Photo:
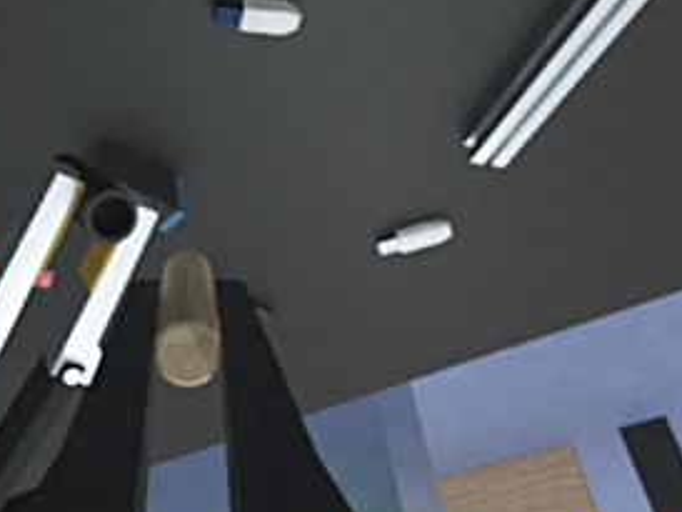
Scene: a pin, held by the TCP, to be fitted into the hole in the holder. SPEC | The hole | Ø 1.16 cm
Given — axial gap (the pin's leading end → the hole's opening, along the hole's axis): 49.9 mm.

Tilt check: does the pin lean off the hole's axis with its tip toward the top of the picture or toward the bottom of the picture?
down

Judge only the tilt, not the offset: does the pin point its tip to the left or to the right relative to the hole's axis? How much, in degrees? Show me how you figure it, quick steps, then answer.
Tip at (187, 272)
50 mm back along its center line: (187, 344)
If it were straight, that would be at (320, 383)
The difference has a component of 121.5 px to the left
At about 6.08 px/mm, that's 121.5 / 6.08 = 20.0 mm
Its tail end leans asin(20.0 / 50) = 24° that way, so its tip points to the right
=> right, 24°

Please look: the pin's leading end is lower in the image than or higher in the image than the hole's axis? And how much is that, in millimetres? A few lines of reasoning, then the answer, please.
Tip at (187, 272), hole at (112, 217)
Gap along the axis ≈ 49.9 mm
Pushed straight in, it lands at (111, 208)
Its miss has a component of 9.1 px toward the top of the picture
Scale that way ≈ 3.61 px/mm
Offset = 9.1 / 3.61 = 2.5 mm
=> higher, 2.5 mm

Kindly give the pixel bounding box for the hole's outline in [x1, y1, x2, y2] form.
[91, 196, 132, 238]

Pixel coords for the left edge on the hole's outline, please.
(91, 220)

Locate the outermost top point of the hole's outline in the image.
(111, 196)

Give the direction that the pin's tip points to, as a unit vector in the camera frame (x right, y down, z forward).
[0.00, -0.24, 0.97]

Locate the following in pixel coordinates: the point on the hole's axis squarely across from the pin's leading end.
(188, 283)
